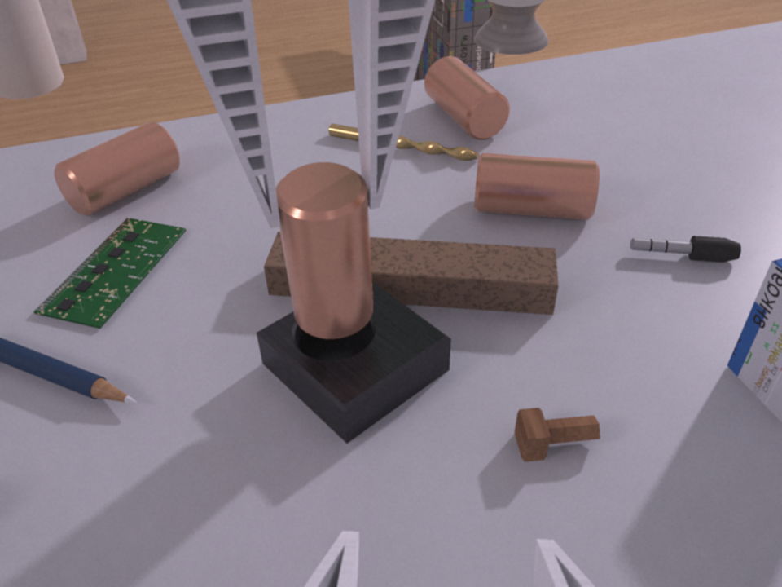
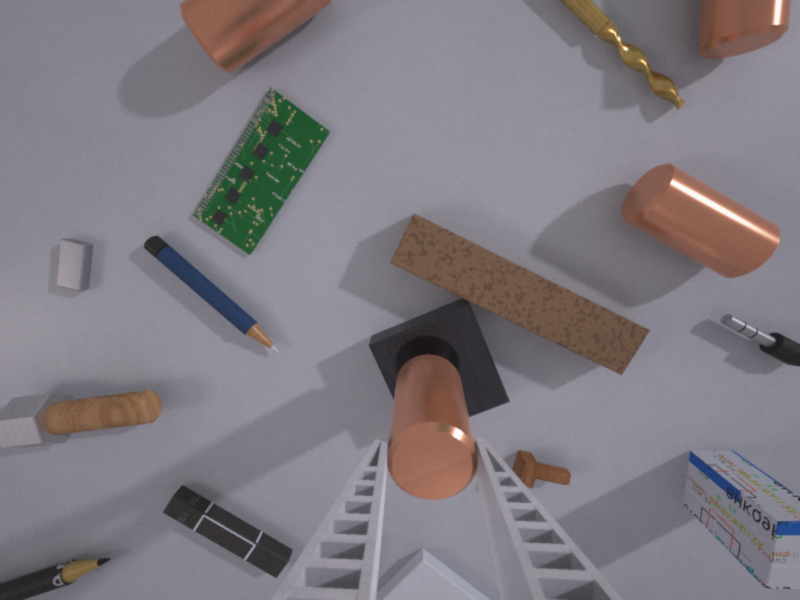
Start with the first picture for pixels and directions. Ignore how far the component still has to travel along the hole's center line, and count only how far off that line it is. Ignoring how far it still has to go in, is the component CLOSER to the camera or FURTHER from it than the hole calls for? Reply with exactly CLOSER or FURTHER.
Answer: CLOSER

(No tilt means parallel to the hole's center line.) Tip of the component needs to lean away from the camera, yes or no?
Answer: No

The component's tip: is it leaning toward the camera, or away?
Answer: away

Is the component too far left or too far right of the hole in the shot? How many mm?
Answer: Right, 0.9 mm
